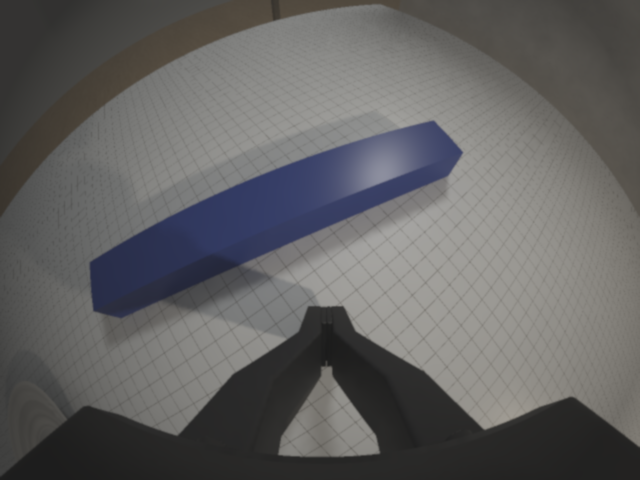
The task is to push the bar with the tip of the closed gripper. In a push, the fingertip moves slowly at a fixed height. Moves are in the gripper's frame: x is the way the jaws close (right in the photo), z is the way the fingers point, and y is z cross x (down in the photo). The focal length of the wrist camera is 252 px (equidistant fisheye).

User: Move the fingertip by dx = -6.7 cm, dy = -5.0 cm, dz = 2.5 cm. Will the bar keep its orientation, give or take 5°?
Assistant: No.
